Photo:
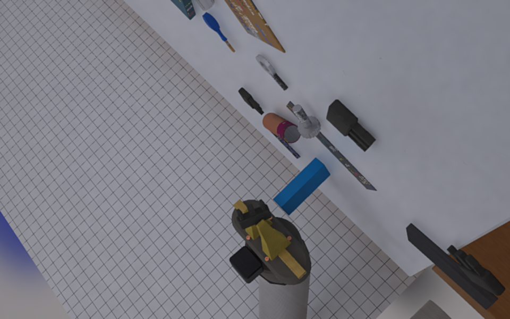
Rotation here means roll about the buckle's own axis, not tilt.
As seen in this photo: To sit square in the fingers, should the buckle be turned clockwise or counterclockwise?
Counterclockwise
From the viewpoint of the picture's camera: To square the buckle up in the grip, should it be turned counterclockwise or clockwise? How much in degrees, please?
Counterclockwise, 19°
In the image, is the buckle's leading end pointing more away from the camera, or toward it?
Toward
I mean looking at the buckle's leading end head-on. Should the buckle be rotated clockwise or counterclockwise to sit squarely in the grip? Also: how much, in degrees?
Counterclockwise, 19°
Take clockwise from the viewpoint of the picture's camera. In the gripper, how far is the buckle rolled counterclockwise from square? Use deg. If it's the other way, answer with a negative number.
-19
